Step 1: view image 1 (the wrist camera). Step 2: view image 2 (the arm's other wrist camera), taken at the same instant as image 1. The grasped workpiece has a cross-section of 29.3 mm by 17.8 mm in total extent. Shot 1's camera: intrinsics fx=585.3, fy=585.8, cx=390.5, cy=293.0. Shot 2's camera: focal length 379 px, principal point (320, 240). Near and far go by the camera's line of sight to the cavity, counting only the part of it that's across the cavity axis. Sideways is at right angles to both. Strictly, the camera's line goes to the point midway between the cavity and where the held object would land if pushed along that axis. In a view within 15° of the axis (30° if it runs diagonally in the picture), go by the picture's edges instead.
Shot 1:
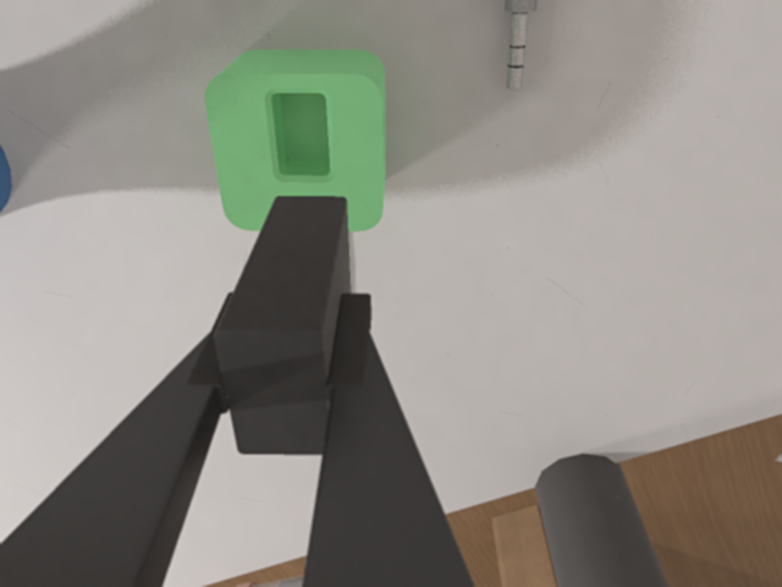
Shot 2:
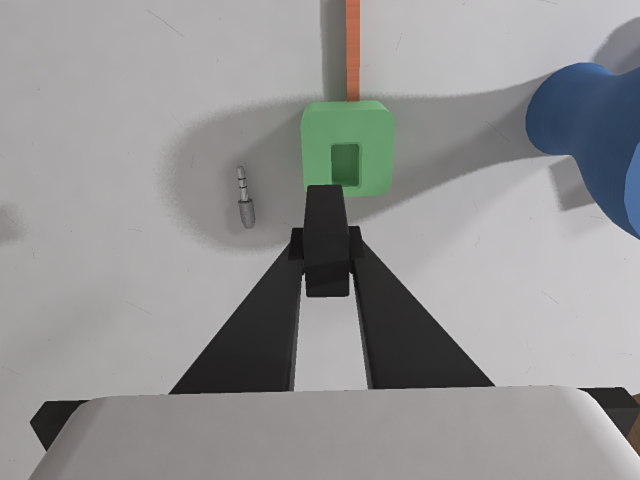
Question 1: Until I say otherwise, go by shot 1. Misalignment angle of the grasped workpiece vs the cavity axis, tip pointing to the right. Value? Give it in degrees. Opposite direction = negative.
0
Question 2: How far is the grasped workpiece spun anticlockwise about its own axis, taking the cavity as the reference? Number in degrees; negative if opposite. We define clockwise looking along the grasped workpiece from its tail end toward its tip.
0
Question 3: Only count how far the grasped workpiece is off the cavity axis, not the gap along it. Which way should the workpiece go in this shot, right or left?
It should go left.
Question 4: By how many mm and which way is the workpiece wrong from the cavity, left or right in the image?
14.8 mm right
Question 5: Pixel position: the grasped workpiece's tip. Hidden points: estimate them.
(314, 249)
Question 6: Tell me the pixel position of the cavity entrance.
(301, 137)
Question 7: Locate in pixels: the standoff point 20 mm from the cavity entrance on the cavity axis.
(292, 156)
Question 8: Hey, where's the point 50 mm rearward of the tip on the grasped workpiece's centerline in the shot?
(281, 378)
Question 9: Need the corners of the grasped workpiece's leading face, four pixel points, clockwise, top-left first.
(273, 195), (347, 195), (351, 297), (285, 297)
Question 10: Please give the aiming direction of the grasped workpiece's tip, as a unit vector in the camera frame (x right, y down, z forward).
[0.01, -0.54, 0.84]
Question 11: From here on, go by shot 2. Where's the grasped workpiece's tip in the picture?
(325, 211)
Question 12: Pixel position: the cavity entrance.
(345, 166)
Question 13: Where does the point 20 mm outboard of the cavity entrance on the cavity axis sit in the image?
(347, 175)
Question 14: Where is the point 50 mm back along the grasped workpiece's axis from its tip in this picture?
(326, 260)
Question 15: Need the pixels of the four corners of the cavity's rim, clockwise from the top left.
(330, 145), (359, 144), (359, 187), (331, 188)
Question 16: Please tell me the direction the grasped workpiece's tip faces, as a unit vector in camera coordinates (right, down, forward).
[0.00, -0.47, 0.88]
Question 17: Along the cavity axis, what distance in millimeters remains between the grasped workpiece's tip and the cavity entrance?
83.8 mm
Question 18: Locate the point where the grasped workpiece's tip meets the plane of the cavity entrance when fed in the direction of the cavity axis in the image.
(324, 165)
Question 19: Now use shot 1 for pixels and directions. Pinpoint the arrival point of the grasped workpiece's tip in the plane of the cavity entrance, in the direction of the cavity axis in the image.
(341, 142)
